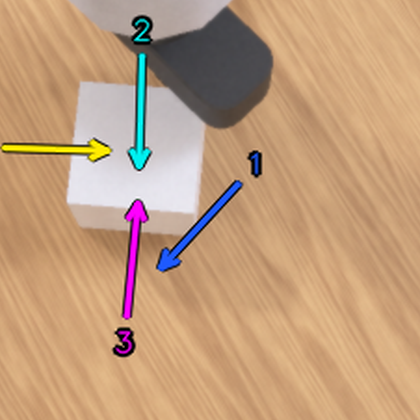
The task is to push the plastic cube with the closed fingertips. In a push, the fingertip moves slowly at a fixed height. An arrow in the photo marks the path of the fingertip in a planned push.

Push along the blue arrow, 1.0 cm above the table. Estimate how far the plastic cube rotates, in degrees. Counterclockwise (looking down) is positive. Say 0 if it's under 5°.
-31
